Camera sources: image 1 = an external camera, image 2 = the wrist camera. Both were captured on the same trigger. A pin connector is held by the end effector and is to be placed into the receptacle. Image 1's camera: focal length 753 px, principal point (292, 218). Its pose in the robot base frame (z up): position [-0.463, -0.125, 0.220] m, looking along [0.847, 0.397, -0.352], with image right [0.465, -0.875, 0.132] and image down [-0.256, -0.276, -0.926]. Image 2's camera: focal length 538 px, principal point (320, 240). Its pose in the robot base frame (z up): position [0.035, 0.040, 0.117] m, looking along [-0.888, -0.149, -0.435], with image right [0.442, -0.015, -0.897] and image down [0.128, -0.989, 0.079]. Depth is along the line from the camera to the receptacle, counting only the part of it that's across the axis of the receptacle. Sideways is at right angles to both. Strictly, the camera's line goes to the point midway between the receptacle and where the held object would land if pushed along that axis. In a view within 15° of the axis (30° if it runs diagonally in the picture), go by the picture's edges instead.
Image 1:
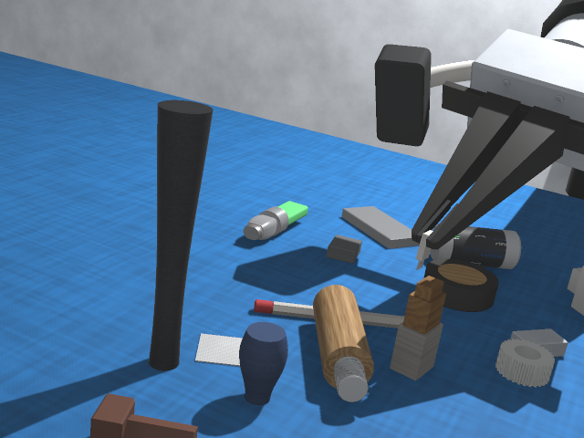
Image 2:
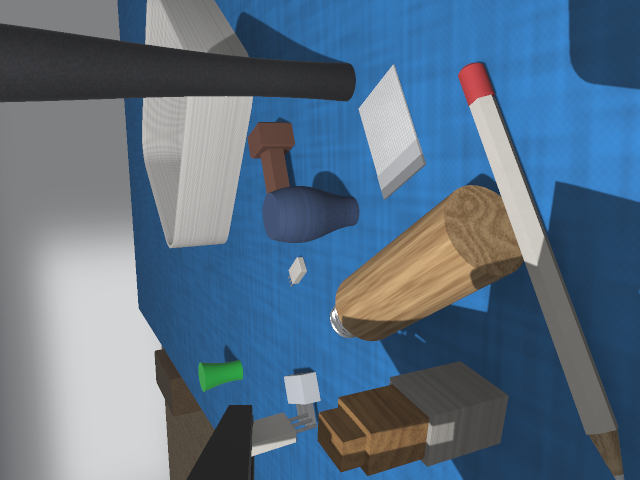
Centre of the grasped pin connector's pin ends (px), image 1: (419, 268)
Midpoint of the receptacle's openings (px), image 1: (430, 282)
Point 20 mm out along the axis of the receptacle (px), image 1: (437, 248)
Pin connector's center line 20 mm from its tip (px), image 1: (428, 235)
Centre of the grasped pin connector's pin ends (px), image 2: (311, 420)
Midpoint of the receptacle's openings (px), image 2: (329, 441)
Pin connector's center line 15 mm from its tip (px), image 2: (259, 436)
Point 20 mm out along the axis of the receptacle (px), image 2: (261, 459)
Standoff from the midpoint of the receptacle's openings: 5.4 mm
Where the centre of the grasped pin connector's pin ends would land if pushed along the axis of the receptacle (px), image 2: (329, 415)
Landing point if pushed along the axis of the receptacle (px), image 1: (417, 277)
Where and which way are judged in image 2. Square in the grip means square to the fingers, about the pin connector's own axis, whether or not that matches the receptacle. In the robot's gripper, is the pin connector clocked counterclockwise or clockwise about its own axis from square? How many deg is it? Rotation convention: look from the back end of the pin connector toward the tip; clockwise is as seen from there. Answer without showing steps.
0 deg
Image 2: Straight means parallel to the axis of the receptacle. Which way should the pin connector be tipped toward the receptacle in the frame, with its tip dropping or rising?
dropping
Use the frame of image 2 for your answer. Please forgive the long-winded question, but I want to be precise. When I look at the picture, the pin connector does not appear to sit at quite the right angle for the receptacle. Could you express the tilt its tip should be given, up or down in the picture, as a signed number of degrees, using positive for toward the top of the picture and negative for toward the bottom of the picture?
-3°
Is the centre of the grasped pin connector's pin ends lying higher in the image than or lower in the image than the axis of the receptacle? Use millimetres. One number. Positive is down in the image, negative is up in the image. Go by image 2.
-6.5
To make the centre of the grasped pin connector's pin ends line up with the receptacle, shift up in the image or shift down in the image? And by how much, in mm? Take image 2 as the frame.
Down, 6.5 mm
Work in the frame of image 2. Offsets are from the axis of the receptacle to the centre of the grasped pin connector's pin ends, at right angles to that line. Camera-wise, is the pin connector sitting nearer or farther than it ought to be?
nearer
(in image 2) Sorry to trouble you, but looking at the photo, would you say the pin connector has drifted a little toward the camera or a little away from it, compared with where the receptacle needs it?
toward
